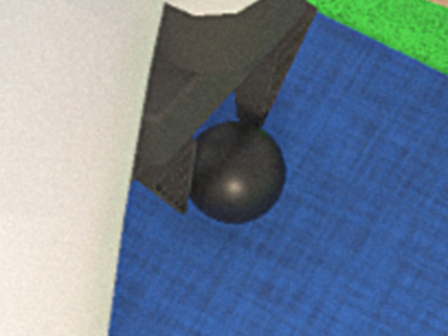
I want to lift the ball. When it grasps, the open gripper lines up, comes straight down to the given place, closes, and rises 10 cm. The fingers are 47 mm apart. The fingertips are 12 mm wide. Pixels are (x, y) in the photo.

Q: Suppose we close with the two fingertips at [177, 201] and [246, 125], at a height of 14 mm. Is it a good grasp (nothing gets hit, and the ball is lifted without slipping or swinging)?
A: Yes
